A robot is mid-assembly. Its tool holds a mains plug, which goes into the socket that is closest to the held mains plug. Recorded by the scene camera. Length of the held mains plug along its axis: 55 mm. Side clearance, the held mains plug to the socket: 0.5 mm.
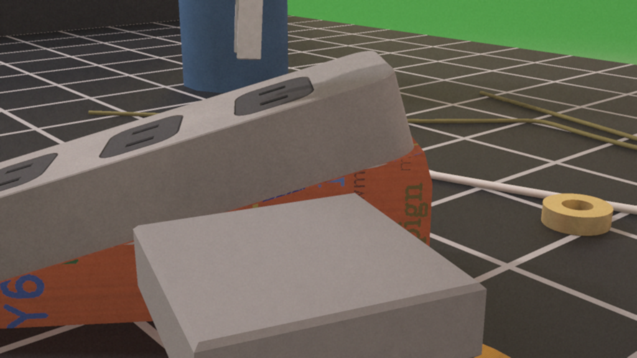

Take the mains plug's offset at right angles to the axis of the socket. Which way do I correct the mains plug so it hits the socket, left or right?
right
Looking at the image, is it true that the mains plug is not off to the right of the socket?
Yes
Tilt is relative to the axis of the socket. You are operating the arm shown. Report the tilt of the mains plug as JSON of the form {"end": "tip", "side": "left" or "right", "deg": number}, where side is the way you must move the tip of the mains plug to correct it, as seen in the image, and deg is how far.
{"end": "tip", "side": "right", "deg": 20}
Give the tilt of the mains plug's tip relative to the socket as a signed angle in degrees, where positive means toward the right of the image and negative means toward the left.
-20°
